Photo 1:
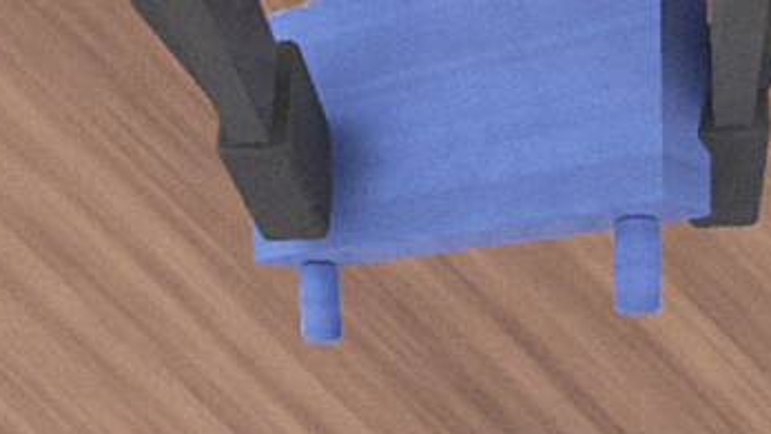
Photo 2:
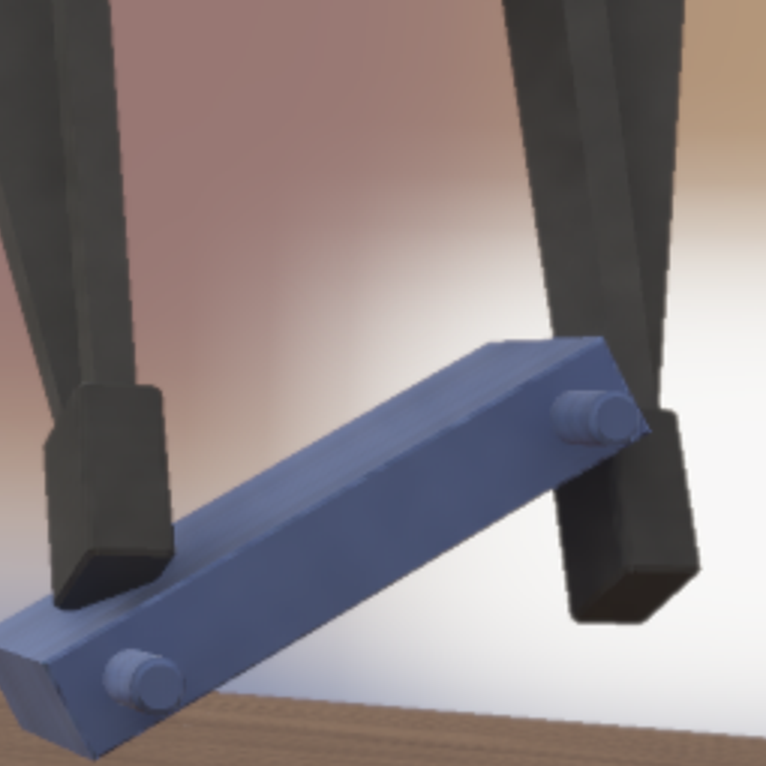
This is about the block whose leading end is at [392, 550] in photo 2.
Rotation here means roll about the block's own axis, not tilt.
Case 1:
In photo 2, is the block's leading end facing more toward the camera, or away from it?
toward

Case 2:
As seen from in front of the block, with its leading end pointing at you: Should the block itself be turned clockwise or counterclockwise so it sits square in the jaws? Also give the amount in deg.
31.0 deg clockwise

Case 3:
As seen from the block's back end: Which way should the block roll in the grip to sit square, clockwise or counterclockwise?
counterclockwise

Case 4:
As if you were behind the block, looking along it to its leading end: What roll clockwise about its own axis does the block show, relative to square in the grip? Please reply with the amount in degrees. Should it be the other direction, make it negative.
31.0

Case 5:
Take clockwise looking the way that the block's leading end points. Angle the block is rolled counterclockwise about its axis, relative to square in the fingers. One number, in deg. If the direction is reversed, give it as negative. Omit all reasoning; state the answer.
-31.0
